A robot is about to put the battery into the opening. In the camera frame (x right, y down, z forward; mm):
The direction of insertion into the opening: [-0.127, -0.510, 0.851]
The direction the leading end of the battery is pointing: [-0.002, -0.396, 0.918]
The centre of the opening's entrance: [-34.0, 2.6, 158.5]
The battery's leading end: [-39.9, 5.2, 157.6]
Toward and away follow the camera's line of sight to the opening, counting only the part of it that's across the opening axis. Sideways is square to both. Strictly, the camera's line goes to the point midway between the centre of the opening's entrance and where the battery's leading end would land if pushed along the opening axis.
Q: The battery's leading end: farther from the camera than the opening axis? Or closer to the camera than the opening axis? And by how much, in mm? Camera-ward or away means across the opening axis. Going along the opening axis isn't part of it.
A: Farther, 3.1 mm
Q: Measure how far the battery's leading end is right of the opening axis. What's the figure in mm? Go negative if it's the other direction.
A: -5.6
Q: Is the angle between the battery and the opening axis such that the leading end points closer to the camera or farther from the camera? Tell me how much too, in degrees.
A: Farther, 6°
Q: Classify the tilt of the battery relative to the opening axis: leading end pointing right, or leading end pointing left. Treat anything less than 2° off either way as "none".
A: Right
